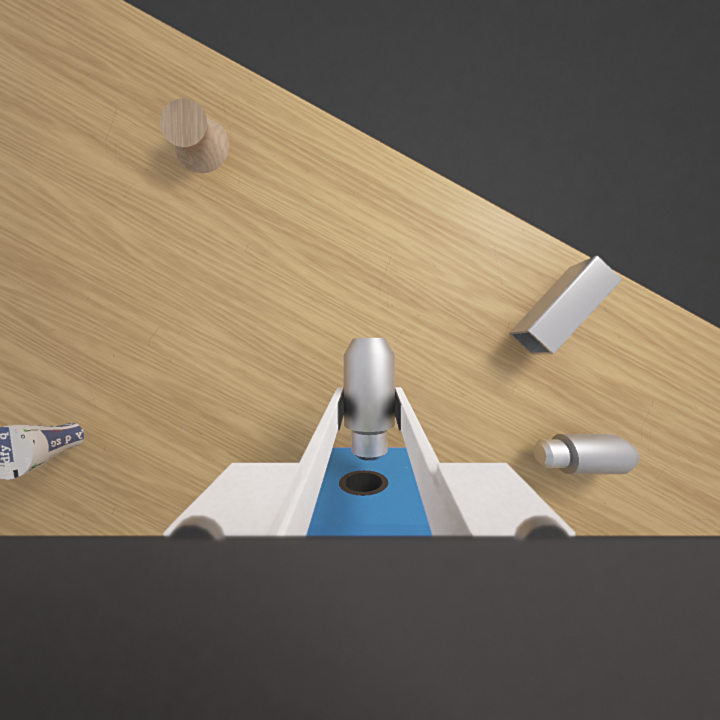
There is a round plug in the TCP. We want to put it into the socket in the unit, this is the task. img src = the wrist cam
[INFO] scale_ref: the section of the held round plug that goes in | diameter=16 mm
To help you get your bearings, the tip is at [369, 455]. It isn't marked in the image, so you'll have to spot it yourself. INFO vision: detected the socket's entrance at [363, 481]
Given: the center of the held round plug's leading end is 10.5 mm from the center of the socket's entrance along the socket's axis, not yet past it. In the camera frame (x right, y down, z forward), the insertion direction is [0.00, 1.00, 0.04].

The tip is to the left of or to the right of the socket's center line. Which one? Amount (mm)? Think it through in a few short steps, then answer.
Tip at [369, 455], socket at [363, 481]
Gap along the axis ≈ 10.5 mm
Pushed straight in, it lands at [369, 478]
Its miss has a component of 5.6 px to the right
Scale that way ≈ 2.28 px/mm
Offset = 5.6 / 2.28 = 2.5 mm
Answer: Right, 2.5 mm
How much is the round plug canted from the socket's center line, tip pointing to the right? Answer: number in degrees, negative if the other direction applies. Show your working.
Tip at [369, 455]
50 mm back along its center line: [369, 342]
If it were straight, that would be at [369, 342]
The difference has a component of 0.0 px to the right
At about 2.3 px/mm, that's 0.0 / 2.3 = 0.0 mm
Its tail end leans asin(0.0 / 50) = 0° that way
Answer: 0
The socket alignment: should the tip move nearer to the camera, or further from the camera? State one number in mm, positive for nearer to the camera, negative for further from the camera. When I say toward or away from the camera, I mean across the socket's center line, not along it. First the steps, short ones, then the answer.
Tip at [369, 455], socket at [363, 481]
Gap along the axis ≈ 10.5 mm
Pushed straight in, it lands at [369, 478]
Its miss has a component of 3.2 px further from the camera
Scale that way ≈ 1.15 px/mm
Offset = 3.2 / 1.15 = 2.8 mm
Answer: 2.8
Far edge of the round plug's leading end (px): [369, 450]
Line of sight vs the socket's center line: 63°
